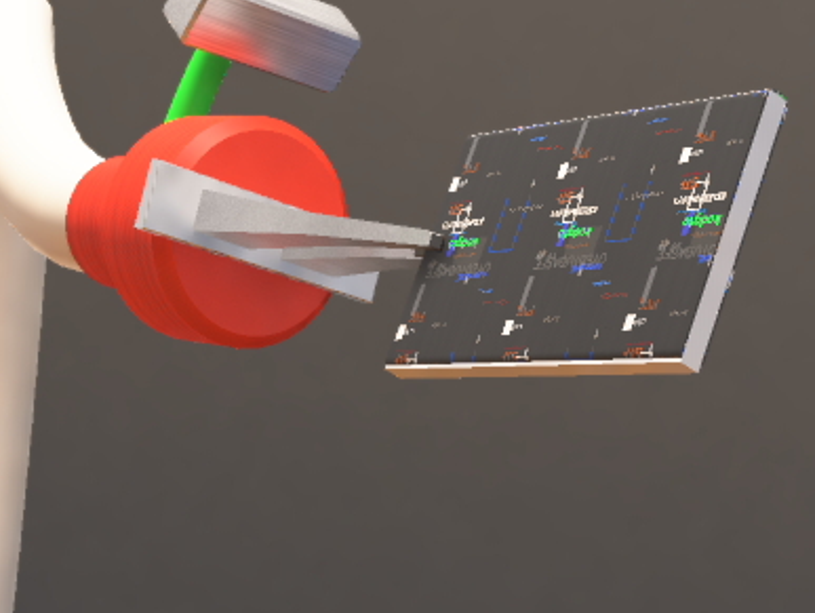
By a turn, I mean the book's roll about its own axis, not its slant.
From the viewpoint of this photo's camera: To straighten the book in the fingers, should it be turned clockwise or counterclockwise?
Counterclockwise
